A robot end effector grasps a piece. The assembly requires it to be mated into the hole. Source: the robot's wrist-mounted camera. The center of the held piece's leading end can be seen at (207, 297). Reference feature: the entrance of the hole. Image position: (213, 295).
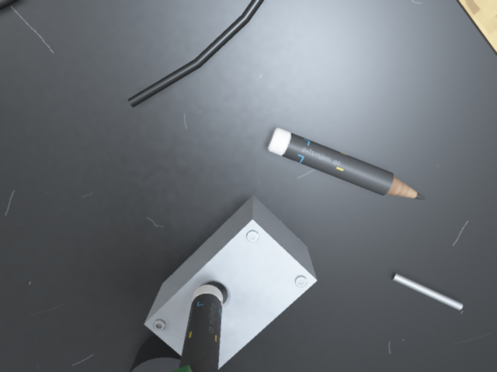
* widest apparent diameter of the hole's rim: 29 px
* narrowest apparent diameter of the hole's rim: 26 px
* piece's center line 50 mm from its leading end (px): (198, 367)
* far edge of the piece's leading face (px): (205, 308)
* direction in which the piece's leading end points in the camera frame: [-0.03, -0.24, 0.97]
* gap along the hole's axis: 14 mm
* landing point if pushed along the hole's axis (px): (211, 283)
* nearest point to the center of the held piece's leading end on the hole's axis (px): (210, 310)
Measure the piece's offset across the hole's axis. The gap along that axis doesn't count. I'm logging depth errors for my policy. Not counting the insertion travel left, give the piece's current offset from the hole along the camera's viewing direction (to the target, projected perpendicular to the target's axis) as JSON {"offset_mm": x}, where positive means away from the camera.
{"offset_mm": -6}
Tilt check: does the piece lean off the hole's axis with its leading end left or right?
left
